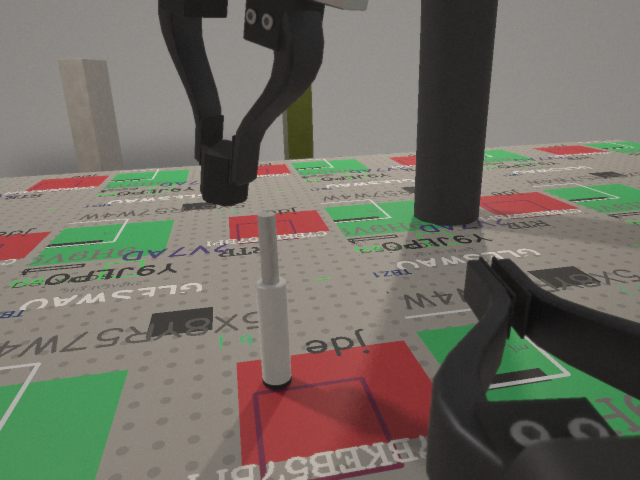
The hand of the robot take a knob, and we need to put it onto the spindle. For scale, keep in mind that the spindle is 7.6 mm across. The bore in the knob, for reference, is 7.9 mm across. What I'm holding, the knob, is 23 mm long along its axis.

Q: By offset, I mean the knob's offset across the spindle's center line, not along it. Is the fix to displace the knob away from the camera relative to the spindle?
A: No
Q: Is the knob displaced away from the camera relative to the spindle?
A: Yes
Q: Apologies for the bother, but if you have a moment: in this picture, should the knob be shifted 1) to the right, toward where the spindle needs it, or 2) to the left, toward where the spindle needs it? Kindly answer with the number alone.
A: 1
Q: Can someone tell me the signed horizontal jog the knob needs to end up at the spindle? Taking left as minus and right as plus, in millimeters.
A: +17.8 mm
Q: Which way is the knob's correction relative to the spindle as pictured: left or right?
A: Right
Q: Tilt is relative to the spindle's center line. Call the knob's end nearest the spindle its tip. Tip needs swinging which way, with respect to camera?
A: Toward the camera.
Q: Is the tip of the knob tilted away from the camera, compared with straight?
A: Yes
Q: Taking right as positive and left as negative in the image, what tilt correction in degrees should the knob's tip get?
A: 9°
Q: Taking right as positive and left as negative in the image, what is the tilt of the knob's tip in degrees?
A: -9°
